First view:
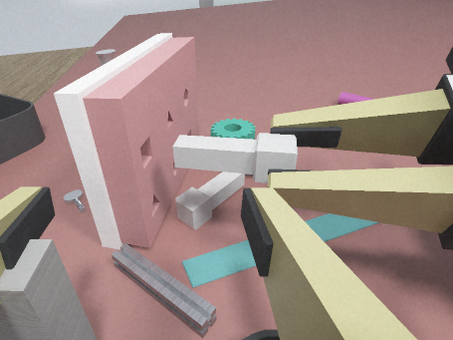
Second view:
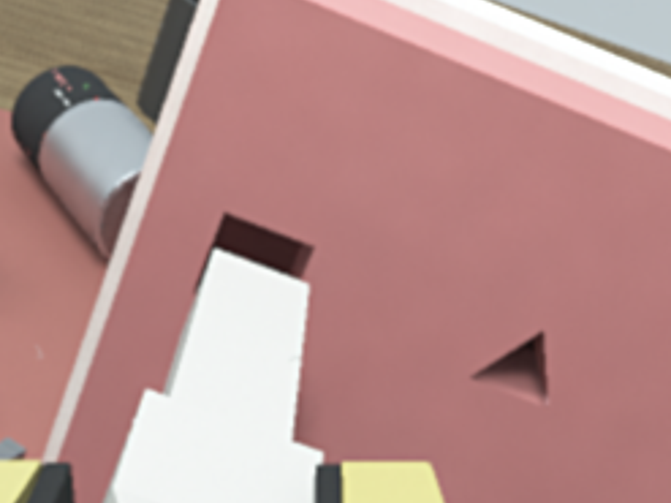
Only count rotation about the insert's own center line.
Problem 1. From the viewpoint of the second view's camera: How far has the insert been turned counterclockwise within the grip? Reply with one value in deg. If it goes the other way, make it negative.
-22

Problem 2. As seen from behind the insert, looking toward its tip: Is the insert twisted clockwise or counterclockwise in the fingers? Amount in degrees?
22° clockwise

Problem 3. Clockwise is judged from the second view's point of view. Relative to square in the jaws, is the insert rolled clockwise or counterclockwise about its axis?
Clockwise
